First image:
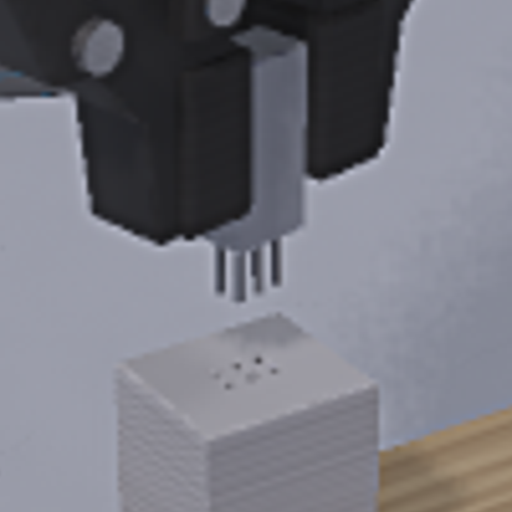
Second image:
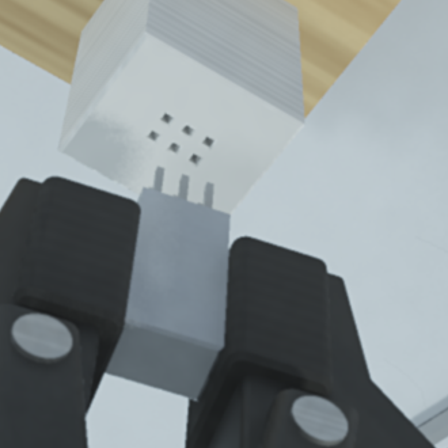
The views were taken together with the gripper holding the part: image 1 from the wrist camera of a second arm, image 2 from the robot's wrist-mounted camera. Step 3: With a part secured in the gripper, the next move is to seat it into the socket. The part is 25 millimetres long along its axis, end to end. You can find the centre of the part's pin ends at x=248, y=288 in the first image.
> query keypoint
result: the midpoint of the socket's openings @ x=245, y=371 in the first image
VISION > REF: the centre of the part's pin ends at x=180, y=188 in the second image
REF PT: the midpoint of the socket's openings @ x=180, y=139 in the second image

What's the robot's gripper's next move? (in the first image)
Roll the part 14° clockwise, as seen from its back end. Then guide it straight in.
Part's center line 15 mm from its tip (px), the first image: x=250, y=146
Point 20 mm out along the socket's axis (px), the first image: x=243, y=187
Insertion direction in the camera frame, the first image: [0.05, 0.92, 0.39]
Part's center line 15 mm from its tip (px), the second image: x=169, y=284
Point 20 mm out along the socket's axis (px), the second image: x=172, y=259
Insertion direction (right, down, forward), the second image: [-0.03, -0.43, 0.90]
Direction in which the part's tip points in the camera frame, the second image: [-0.01, -0.42, 0.91]
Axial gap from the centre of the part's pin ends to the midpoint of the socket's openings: 9.4 mm
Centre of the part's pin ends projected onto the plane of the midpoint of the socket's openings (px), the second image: x=183, y=135
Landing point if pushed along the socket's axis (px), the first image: x=248, y=373
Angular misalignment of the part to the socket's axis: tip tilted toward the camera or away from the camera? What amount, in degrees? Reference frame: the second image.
Away, 1°
